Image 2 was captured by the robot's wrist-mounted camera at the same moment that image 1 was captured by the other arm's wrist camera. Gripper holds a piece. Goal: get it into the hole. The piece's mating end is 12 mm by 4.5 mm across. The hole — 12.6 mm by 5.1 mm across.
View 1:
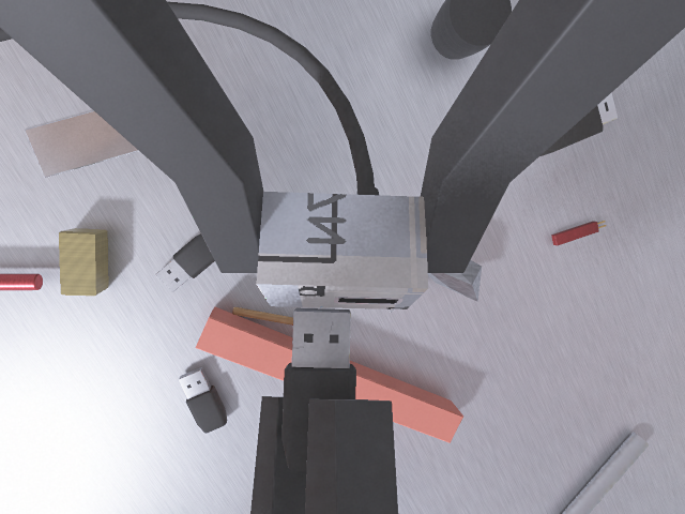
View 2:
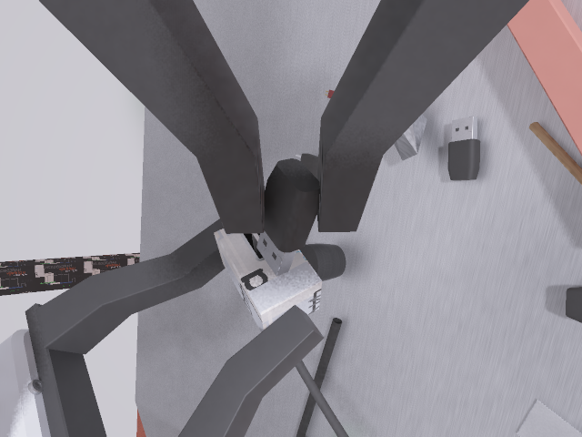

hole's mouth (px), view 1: (368, 300)
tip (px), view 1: (322, 309)
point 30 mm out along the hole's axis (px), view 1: (368, 453)
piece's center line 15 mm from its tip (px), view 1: (320, 380)
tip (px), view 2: (272, 259)
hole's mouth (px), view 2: (257, 241)
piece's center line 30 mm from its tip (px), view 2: (296, 182)
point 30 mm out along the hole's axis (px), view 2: (247, 174)
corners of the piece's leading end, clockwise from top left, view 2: (256, 247), (268, 243), (289, 272), (276, 277)
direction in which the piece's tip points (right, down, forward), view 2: [-0.23, 0.70, 0.67]
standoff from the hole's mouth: 2.1 mm
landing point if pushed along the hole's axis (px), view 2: (272, 263)
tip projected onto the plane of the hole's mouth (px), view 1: (322, 299)

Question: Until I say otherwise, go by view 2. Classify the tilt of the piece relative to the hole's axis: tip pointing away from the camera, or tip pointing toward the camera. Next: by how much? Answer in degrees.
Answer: toward, 6°

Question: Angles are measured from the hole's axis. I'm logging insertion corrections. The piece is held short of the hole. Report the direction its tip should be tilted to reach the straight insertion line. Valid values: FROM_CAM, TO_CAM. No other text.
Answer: FROM_CAM

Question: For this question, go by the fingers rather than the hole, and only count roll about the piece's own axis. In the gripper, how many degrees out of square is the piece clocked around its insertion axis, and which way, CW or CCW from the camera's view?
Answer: 33° CCW

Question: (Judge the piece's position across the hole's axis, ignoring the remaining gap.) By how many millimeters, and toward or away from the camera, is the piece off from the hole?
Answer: 8.8 mm toward the camera.

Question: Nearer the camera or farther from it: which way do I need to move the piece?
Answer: Farther from it.

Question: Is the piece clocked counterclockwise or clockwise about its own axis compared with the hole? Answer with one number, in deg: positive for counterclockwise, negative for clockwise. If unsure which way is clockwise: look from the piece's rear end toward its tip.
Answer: 2

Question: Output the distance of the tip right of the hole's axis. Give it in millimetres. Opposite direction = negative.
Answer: 3.9

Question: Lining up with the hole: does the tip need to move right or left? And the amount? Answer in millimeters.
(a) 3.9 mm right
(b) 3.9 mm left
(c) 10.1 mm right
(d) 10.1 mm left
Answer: b

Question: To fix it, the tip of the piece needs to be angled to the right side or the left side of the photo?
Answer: It needs to be angled to the right side.
